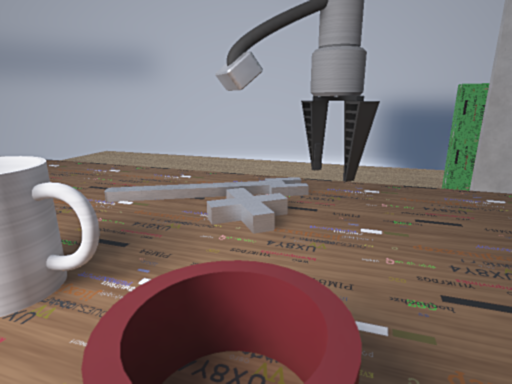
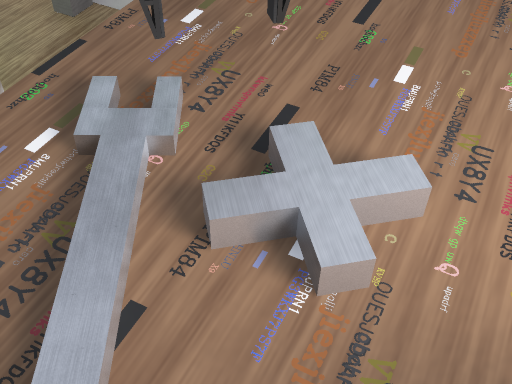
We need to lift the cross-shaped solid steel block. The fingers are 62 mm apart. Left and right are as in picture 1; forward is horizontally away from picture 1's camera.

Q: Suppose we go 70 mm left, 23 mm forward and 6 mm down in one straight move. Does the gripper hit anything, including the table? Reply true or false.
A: false
